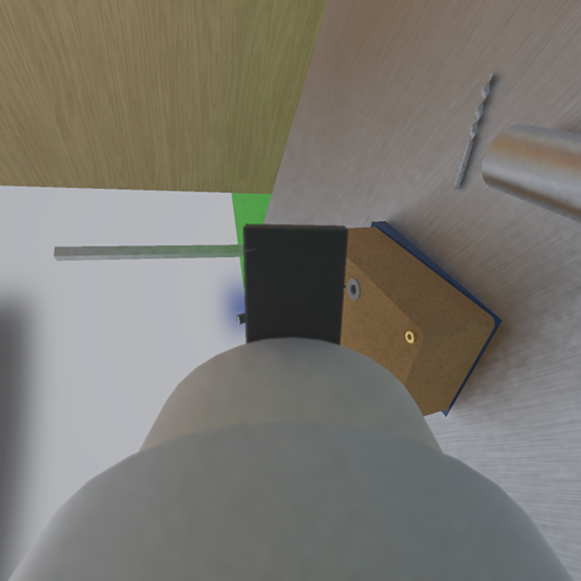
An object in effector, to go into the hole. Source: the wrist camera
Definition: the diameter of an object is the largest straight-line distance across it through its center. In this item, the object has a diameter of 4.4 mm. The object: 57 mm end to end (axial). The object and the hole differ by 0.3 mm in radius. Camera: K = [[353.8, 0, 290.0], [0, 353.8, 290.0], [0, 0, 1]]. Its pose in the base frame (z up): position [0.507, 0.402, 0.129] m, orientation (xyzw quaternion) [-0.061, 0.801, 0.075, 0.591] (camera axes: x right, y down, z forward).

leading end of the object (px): [345, 285]
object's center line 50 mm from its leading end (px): [253, 314]
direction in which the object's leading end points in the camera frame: [0.88, -0.27, 0.40]
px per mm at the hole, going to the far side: 1.0
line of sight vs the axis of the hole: 58°
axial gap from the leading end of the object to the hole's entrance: 5 mm
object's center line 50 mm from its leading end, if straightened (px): [249, 297]
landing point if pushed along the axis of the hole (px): [353, 284]
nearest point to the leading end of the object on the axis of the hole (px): [344, 290]

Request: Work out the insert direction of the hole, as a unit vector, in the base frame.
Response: [0.10, -0.04, -0.99]

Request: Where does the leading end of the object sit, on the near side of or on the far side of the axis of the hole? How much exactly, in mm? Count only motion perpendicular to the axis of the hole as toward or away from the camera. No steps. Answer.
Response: near side, 1 mm

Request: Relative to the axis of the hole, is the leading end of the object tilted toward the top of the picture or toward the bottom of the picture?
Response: up

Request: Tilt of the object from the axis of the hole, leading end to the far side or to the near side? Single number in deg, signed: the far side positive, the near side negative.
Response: 2

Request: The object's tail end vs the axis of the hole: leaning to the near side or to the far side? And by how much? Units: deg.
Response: near side, 2°

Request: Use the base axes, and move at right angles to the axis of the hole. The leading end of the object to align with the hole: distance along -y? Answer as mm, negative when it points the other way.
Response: -2

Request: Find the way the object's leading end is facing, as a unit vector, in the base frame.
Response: [0.17, -0.19, -0.97]

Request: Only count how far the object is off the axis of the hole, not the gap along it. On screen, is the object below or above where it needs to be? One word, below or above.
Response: above

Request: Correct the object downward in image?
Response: Yes
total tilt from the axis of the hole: 10°
